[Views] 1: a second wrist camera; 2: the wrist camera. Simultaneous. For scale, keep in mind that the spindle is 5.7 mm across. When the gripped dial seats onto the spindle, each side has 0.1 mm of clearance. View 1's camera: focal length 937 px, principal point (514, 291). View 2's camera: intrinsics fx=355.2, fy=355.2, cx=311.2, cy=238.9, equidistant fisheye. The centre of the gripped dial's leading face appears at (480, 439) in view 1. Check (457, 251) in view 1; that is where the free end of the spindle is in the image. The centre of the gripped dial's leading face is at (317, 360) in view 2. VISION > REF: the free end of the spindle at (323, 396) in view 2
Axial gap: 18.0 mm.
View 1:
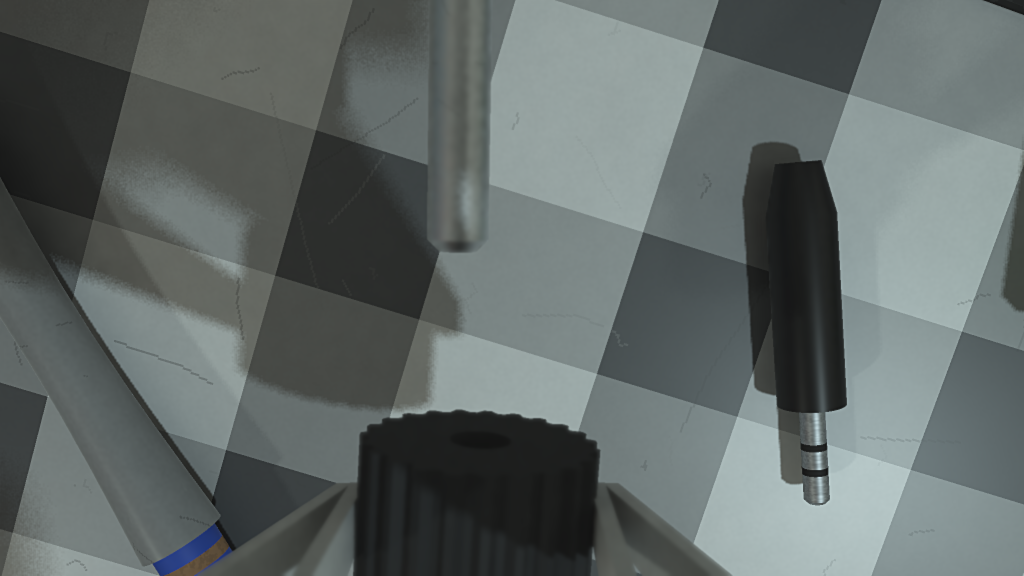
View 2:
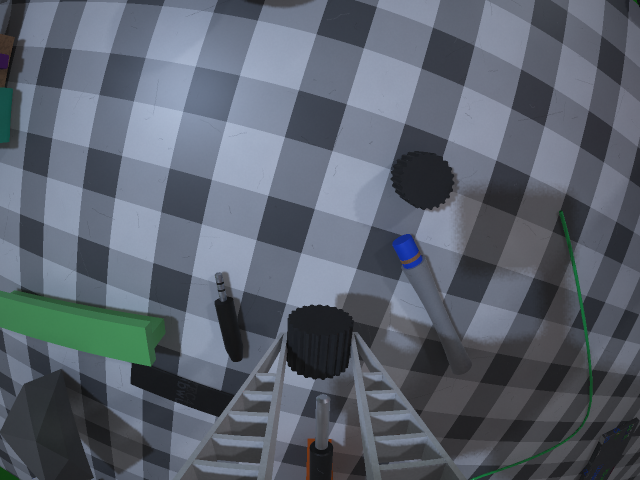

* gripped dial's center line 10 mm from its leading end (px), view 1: (474, 540)
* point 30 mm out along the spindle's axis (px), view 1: (453, 558)
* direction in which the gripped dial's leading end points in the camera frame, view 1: [0.07, -0.99, -0.12]
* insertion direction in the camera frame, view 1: [0.02, -0.99, -0.12]
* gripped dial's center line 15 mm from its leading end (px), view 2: (320, 326)
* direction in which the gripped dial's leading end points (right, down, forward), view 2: [-0.05, 0.96, 0.27]
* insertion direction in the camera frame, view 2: [-0.01, 0.96, 0.27]
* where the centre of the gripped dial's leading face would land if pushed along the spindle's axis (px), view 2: (317, 397)
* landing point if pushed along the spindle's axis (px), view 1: (483, 251)
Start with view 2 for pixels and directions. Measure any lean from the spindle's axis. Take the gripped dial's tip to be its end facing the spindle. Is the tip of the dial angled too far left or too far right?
Too far left
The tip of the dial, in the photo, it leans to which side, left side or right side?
left
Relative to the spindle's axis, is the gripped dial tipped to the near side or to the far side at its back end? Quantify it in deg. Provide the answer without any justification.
0°
